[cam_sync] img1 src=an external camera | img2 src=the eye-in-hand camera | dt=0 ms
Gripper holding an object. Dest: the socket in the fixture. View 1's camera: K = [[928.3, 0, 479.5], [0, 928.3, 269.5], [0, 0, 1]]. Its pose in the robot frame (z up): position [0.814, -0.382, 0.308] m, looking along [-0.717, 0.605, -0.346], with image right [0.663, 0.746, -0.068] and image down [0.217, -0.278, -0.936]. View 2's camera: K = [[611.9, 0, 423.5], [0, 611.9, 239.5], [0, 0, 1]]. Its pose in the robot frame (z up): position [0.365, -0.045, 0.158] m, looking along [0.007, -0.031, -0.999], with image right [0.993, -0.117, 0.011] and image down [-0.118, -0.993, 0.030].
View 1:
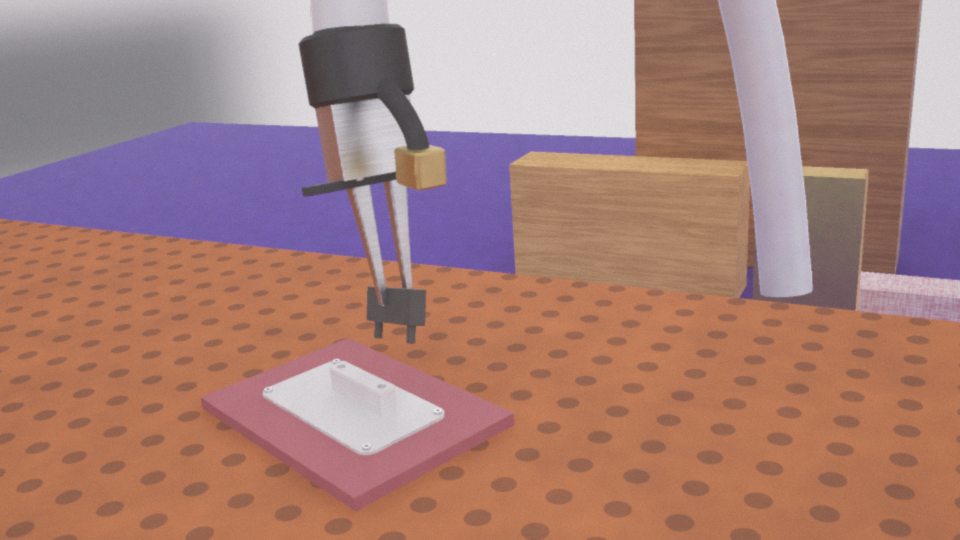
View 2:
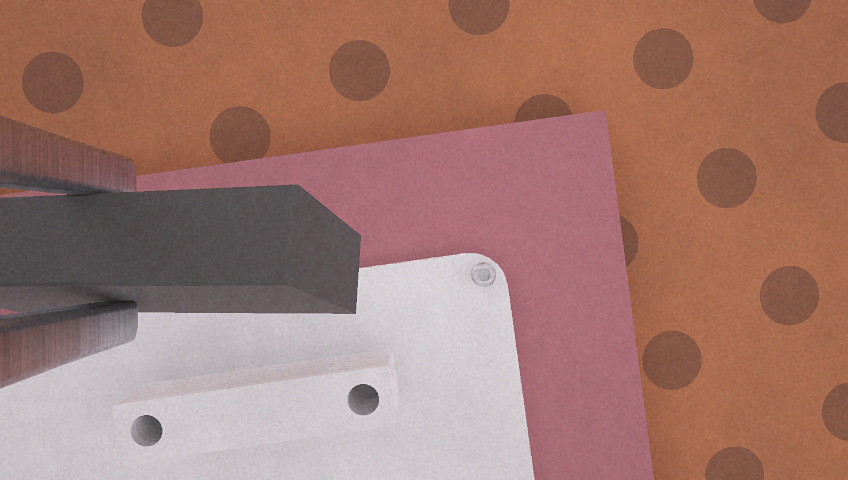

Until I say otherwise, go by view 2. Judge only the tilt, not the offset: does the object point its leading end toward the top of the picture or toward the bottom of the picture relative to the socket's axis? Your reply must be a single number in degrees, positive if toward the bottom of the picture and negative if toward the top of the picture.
+16
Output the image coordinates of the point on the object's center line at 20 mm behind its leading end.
x=150, y=266
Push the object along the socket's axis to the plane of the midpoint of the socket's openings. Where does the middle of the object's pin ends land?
x=246, y=280
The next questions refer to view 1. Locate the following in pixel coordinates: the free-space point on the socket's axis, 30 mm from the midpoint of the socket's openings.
x=355, y=335
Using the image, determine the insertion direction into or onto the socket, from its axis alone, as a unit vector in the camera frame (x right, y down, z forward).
[0.07, 0.94, 0.35]
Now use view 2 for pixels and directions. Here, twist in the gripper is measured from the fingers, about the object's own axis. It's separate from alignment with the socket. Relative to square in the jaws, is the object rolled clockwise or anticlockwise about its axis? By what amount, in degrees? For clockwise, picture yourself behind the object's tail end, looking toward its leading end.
0°
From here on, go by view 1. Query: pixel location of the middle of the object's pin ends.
x=394, y=340
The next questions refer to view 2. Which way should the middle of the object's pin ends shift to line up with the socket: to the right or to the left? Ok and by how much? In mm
1.5 mm right
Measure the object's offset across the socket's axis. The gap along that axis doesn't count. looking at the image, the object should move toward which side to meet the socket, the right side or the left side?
the right side
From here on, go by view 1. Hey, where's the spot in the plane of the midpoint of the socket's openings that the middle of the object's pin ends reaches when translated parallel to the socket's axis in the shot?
x=396, y=362
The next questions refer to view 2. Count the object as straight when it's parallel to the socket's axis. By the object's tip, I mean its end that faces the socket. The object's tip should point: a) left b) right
a
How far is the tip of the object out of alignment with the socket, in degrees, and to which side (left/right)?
14 degrees, right
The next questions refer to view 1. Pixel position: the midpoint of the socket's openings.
x=361, y=376
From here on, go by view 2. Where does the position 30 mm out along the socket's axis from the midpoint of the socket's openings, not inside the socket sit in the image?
x=205, y=473
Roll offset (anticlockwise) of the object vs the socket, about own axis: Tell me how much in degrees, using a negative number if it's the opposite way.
-8
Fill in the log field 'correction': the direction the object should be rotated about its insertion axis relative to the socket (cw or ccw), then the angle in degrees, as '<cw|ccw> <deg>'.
ccw 8
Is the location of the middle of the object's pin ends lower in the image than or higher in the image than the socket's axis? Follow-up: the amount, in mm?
28.5 mm higher
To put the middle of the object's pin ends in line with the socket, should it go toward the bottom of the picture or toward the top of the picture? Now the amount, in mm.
28.5 mm down
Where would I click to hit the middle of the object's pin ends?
x=221, y=289
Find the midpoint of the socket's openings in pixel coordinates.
x=254, y=415
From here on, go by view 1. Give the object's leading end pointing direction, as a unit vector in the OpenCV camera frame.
[-0.03, 1.00, -0.01]
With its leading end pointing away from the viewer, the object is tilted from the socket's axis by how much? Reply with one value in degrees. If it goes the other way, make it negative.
-20
